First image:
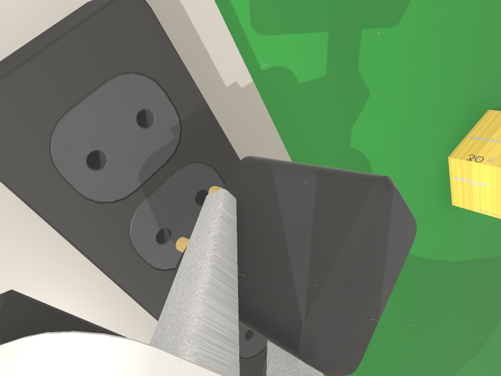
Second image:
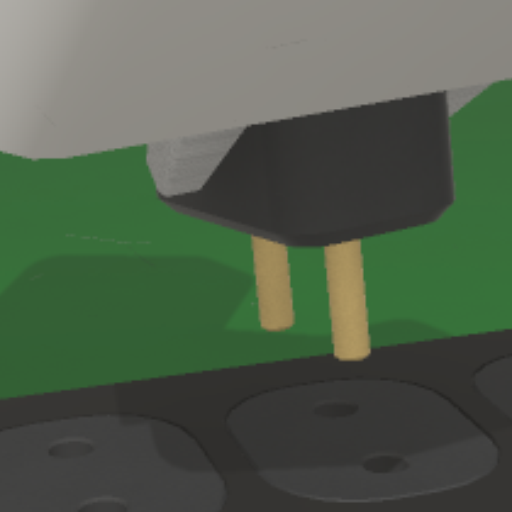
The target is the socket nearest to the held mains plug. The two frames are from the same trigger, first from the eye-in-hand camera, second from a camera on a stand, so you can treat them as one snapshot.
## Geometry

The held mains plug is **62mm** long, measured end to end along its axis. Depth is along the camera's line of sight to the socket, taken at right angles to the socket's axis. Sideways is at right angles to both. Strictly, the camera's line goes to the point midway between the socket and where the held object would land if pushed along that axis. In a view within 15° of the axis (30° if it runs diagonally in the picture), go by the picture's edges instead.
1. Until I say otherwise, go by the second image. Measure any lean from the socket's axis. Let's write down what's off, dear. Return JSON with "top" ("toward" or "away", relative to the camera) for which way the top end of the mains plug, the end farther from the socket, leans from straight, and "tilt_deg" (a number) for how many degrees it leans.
{"top": "away", "tilt_deg": 4}
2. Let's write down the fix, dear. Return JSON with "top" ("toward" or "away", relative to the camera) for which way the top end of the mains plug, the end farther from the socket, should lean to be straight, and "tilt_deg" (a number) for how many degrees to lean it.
{"top": "toward", "tilt_deg": 4}
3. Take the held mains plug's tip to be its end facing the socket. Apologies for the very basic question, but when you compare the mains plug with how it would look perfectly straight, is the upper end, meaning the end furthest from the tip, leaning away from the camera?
Yes
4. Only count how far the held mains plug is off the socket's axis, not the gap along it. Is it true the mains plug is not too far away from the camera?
Yes
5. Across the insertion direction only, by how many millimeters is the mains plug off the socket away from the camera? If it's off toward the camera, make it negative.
-1.8 mm
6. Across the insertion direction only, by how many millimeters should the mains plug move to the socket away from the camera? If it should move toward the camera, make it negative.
+1.8 mm
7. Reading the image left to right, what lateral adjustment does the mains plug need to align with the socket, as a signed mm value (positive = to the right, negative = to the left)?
+5.6 mm
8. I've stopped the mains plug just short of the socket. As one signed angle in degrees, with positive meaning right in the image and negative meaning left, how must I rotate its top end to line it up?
5°
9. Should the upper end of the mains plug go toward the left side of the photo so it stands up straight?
No
